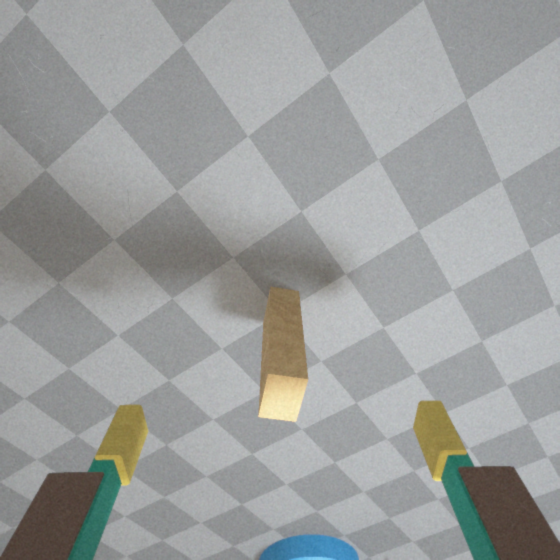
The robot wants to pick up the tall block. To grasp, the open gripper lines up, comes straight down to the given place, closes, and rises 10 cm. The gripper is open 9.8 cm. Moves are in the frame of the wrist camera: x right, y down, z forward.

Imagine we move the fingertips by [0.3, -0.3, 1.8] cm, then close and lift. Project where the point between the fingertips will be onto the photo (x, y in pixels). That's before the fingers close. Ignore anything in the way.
[287, 393]

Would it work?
Yes.

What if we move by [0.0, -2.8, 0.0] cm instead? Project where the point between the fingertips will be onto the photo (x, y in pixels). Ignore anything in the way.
[281, 338]

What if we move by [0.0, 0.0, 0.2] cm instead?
[280, 414]

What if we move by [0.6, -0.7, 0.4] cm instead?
[297, 394]

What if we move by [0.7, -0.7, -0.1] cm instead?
[298, 397]
